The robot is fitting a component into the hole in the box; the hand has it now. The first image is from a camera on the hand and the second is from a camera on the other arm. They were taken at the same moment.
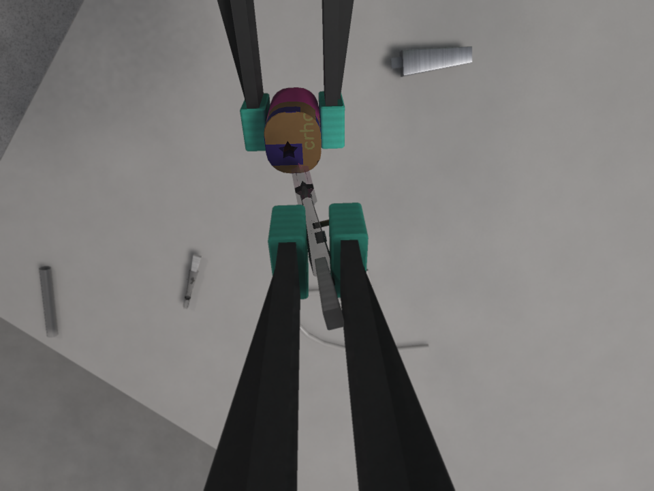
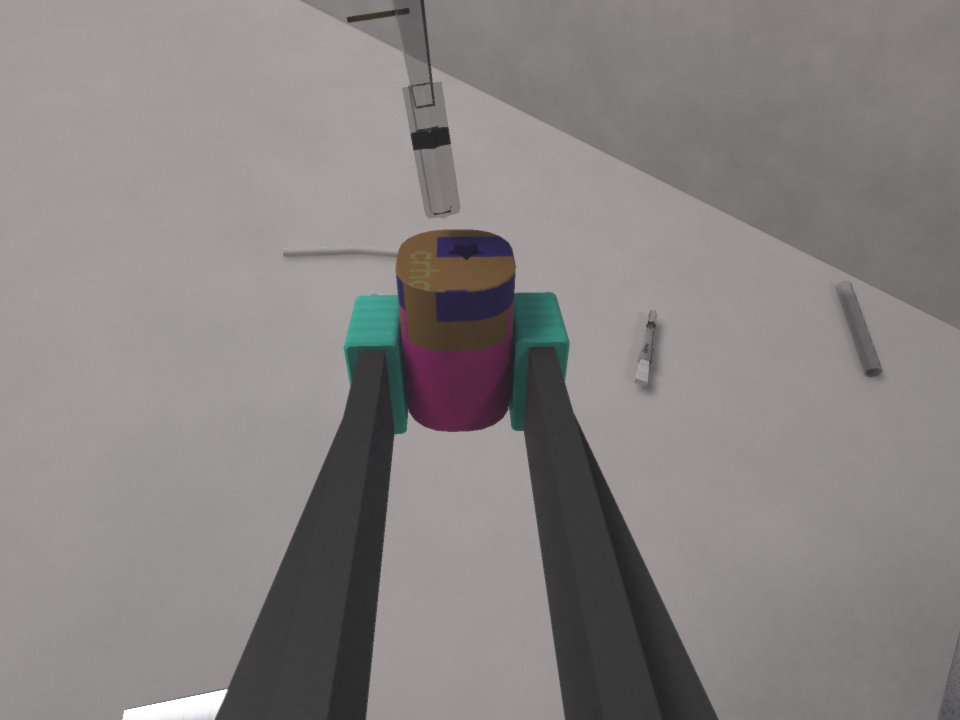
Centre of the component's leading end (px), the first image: (299, 169)
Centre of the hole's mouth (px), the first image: (288, 150)
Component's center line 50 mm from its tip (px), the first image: (325, 281)
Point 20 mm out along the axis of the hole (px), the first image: (285, 177)
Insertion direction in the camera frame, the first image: [-0.04, -0.60, 0.80]
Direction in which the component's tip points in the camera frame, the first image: [-0.17, -0.69, 0.70]
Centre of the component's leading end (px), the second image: (442, 214)
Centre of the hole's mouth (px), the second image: (466, 250)
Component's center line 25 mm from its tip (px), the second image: (414, 45)
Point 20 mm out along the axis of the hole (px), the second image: (464, 122)
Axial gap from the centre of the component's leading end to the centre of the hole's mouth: 4 mm
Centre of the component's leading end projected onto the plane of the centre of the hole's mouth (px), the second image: (443, 237)
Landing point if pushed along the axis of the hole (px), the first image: (300, 164)
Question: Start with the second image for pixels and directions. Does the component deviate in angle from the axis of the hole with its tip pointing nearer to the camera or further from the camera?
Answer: Nearer
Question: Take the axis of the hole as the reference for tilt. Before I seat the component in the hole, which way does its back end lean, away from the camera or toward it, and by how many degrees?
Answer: Away from the camera, by 8 degrees.
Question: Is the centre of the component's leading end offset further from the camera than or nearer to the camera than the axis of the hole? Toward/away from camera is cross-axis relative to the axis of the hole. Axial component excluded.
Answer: Further
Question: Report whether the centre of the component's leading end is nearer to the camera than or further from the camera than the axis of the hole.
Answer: Further
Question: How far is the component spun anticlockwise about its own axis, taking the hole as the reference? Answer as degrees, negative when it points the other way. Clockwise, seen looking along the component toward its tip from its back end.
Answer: 9
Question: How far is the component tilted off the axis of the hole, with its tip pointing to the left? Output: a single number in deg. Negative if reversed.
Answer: -8
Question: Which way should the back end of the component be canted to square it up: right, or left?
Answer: It should be canted right.
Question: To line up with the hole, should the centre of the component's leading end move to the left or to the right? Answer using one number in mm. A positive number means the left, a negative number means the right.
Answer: -4
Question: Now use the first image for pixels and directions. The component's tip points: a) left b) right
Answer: a
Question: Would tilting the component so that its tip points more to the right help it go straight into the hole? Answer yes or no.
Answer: yes
